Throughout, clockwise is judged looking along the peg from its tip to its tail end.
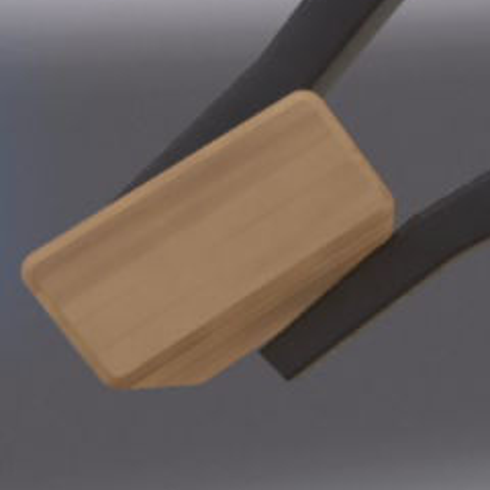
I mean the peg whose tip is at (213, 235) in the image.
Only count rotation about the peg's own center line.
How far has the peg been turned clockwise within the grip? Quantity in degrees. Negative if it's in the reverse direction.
8
